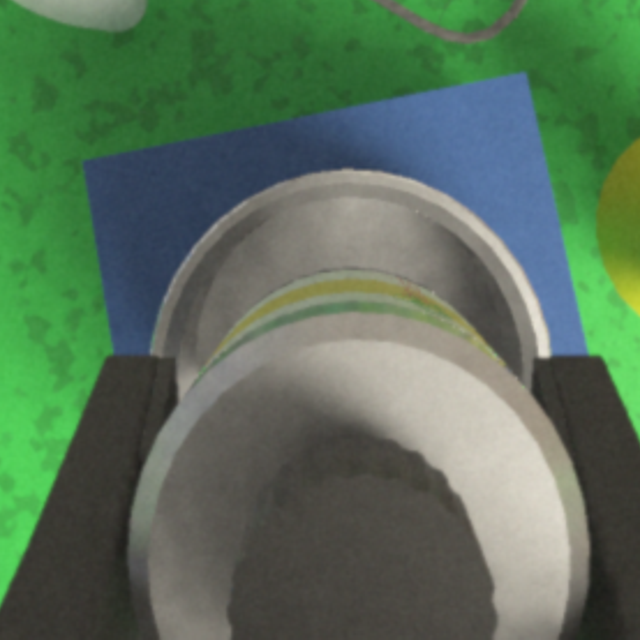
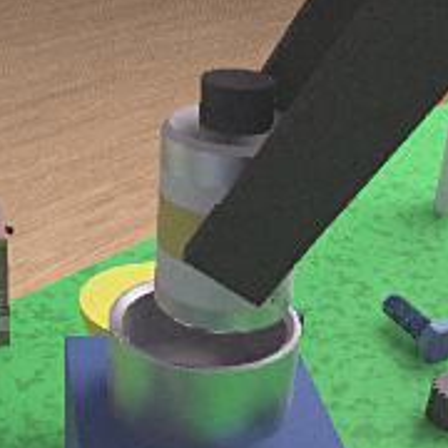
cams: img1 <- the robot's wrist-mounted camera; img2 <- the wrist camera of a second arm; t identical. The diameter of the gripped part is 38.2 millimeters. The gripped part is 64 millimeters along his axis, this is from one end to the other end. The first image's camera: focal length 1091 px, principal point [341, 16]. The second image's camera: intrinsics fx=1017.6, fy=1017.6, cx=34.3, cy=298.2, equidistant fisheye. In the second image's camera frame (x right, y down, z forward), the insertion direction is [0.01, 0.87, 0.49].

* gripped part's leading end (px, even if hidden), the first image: [351, 417]
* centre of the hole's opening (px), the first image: [350, 375]
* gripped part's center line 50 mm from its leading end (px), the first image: [358, 547]
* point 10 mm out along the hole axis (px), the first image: [351, 389]
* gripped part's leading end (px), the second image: [221, 302]
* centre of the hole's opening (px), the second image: [205, 317]
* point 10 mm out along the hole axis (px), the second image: [207, 286]
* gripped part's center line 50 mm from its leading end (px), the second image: [235, 132]
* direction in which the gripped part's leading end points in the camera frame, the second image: [0.01, 0.87, 0.48]
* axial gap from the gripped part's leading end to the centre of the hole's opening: 5.2 mm
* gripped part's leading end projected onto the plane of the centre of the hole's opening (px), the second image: [220, 318]
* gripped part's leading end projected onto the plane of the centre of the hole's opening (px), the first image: [351, 409]
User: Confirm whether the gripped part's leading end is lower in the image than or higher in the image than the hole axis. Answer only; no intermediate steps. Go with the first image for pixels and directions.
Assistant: lower
